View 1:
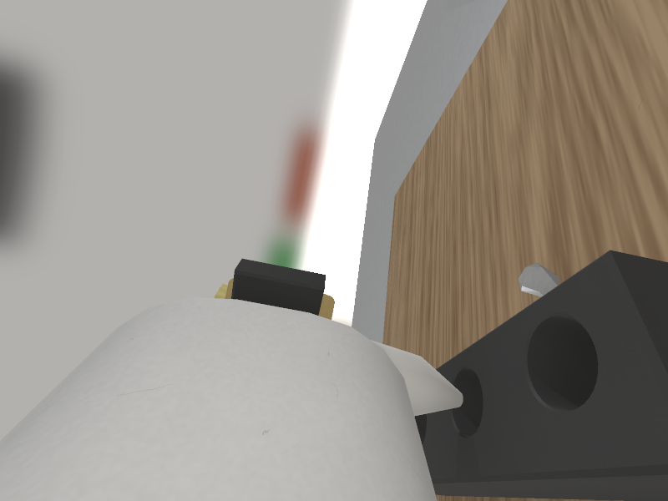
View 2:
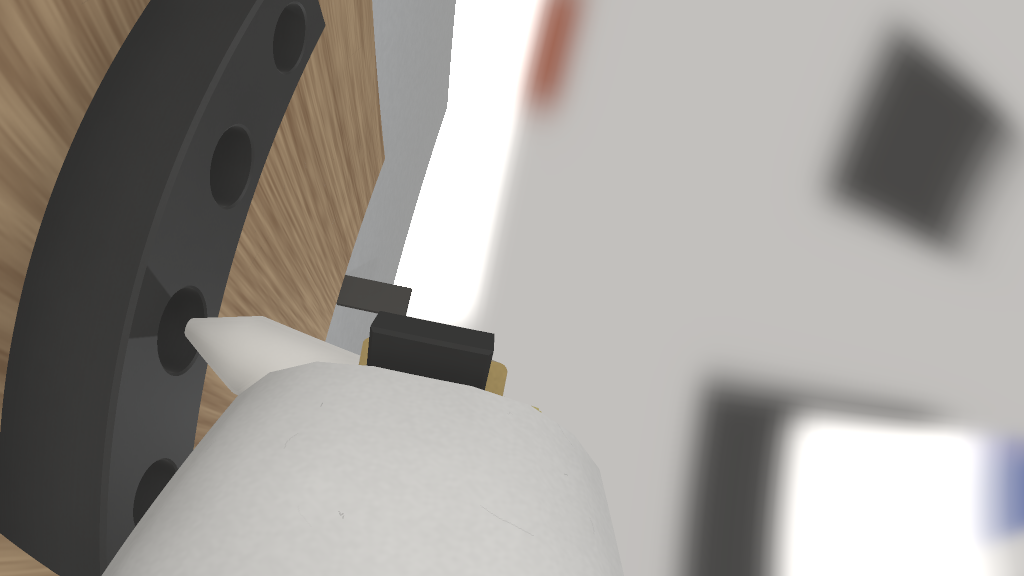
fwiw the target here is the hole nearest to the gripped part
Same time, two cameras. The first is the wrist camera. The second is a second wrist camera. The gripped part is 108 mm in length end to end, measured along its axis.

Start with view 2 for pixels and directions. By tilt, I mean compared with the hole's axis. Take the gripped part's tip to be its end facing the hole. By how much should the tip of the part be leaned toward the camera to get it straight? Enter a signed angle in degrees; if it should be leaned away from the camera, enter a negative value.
-4°
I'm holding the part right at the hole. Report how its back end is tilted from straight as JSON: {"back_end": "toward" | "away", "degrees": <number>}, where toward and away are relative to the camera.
{"back_end": "away", "degrees": 4}
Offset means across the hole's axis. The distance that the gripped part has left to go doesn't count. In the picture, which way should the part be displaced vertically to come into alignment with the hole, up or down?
Down
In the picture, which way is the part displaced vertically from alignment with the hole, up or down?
Up
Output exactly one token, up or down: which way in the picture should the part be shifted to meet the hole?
down
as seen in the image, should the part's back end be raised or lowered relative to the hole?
it should be raised.
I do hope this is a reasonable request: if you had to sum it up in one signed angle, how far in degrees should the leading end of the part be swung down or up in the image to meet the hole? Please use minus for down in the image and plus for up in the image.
-8°
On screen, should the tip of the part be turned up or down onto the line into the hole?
down
